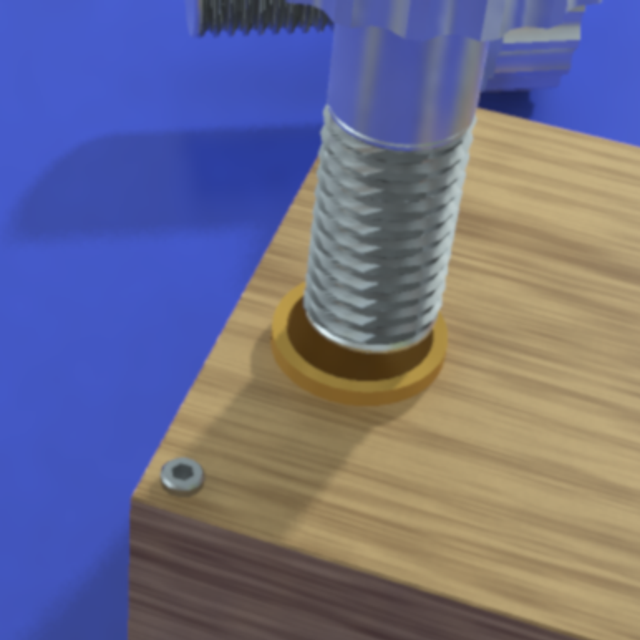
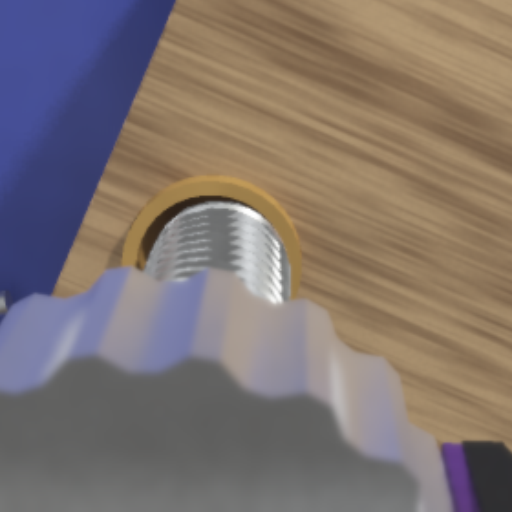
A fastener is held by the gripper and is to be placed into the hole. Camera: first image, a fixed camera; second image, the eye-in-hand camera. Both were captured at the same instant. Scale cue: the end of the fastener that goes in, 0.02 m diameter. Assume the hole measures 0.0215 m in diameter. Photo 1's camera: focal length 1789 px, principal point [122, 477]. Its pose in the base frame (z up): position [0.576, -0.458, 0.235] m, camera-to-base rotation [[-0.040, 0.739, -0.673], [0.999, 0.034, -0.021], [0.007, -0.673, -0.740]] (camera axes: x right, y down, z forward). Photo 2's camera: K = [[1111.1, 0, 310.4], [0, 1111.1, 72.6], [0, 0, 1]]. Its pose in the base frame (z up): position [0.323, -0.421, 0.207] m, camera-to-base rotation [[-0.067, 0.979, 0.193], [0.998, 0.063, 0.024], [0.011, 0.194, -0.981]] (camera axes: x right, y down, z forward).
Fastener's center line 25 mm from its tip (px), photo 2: [205, 343]
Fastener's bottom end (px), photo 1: [370, 310]
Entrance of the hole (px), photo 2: [211, 267]
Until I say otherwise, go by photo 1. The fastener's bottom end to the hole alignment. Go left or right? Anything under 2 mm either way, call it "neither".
neither
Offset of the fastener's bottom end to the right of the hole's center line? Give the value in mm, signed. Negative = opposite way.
+1.1
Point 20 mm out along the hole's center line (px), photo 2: [199, 325]
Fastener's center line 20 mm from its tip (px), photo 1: [386, 202]
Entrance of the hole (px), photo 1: [359, 329]
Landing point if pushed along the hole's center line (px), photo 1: [368, 324]
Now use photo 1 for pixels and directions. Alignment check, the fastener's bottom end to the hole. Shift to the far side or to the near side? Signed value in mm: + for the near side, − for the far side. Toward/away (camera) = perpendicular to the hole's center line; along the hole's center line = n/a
+1.5
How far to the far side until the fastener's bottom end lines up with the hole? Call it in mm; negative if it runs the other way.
-1.5
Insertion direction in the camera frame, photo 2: [-0.01, -0.19, 0.98]
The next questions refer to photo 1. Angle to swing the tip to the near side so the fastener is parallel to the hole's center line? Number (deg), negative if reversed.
0
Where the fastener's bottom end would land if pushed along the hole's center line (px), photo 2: [221, 259]
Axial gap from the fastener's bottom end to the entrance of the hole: 2.7 mm
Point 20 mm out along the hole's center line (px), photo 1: [375, 223]
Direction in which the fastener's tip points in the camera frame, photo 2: [-0.01, -0.19, 0.98]
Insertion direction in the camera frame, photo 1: [-0.01, 0.67, 0.74]
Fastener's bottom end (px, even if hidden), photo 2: [220, 266]
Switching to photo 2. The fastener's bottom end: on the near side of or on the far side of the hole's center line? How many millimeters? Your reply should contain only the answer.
Near side, 1.5 mm
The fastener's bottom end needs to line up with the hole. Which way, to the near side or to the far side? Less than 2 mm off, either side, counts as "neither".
neither
